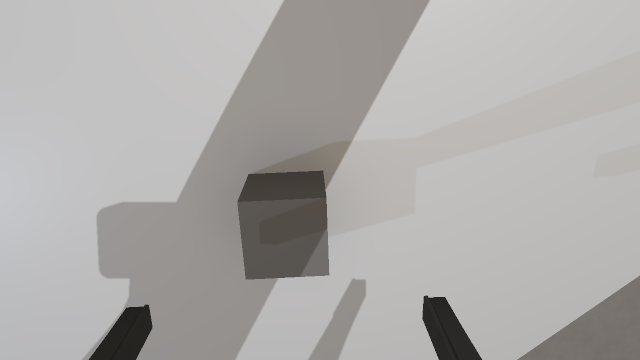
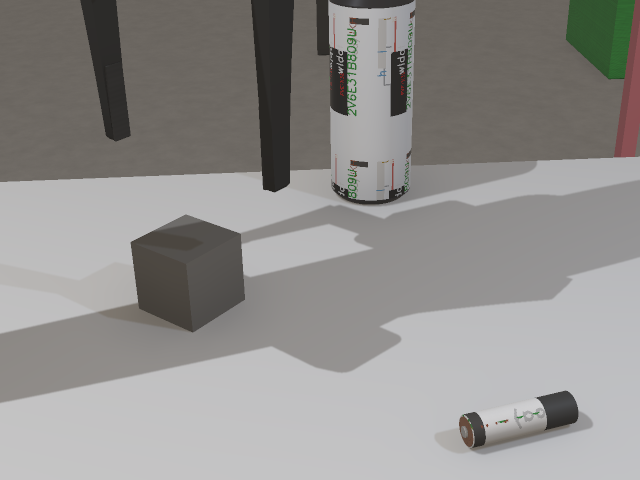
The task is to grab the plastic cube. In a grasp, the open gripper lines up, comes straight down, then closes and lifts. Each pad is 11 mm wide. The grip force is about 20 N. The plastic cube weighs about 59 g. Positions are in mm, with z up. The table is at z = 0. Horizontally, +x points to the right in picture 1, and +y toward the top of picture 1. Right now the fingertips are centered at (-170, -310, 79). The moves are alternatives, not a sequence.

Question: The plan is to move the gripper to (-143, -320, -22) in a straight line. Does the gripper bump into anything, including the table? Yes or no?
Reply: Yes

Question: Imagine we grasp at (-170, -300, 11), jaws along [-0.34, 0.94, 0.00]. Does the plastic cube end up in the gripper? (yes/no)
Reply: yes

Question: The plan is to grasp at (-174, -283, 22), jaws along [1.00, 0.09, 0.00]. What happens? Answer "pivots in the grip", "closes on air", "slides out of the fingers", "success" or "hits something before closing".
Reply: success
